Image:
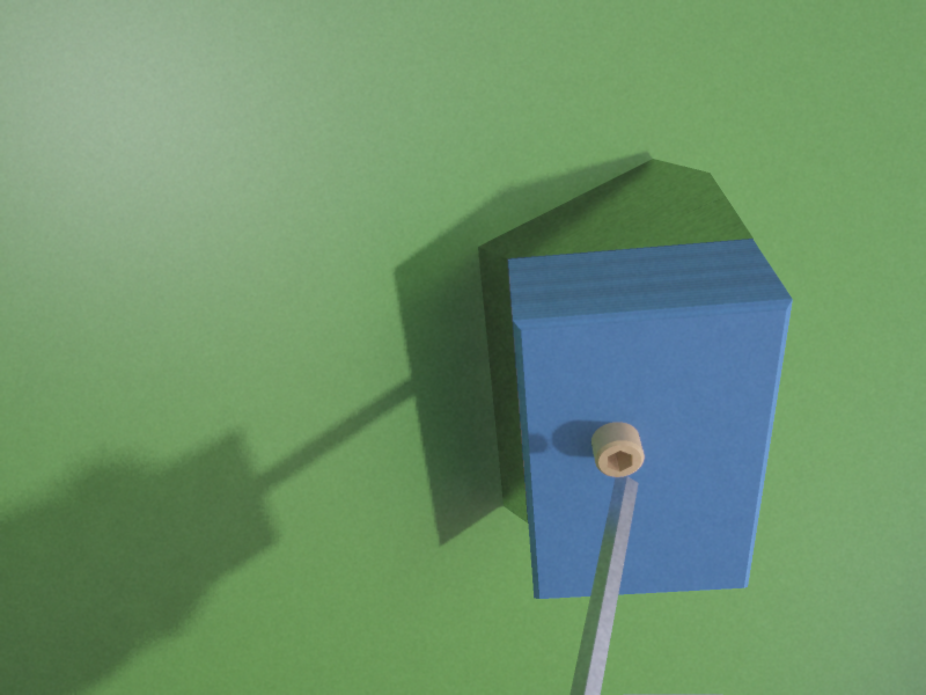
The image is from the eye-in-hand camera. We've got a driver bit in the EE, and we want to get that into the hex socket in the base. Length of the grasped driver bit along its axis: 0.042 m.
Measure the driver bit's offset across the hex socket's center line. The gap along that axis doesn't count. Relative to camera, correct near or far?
Near
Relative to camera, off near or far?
Far
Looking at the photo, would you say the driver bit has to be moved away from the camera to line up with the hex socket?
No
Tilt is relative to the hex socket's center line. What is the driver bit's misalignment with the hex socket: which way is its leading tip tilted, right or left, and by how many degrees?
Right, 18 degrees
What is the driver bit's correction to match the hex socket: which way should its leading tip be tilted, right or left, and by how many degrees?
Left, 18 degrees
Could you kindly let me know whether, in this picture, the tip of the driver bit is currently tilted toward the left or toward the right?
The tip is tilted toward the right.
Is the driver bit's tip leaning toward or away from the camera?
It's leaning toward the camera.
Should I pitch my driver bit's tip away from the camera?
Yes.
